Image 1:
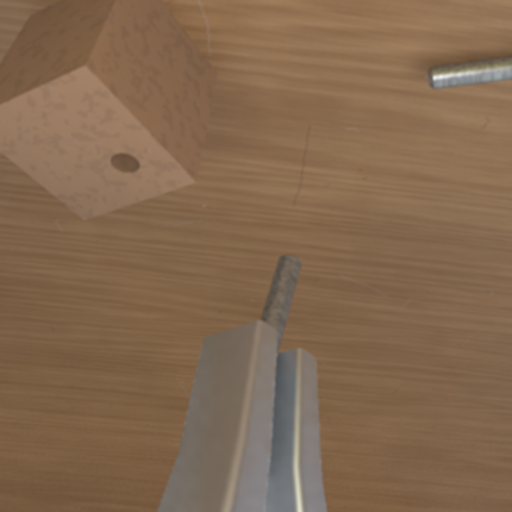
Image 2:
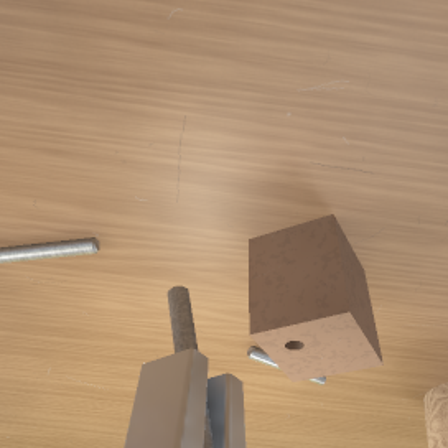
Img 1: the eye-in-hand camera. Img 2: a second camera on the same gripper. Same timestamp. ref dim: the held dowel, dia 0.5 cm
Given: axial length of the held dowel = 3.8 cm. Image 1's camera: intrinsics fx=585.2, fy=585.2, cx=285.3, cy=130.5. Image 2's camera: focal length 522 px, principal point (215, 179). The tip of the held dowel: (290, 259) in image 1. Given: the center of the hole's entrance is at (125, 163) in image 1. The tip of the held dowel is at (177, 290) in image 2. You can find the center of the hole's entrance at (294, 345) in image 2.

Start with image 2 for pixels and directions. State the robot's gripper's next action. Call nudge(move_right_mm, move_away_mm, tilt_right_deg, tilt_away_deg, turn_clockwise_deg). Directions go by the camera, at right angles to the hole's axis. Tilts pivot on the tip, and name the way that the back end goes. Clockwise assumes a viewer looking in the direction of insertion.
nudge(29.2, 27.6, -12, 0, 0)
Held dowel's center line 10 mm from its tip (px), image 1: (278, 301)
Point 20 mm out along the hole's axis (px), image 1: (95, 258)
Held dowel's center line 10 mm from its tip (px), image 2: (183, 328)
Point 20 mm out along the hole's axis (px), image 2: (300, 422)
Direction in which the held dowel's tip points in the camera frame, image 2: [-0.17, -0.68, 0.71]
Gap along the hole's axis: 1.5 mm
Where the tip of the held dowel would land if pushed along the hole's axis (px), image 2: (178, 284)
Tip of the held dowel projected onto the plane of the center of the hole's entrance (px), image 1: (291, 253)
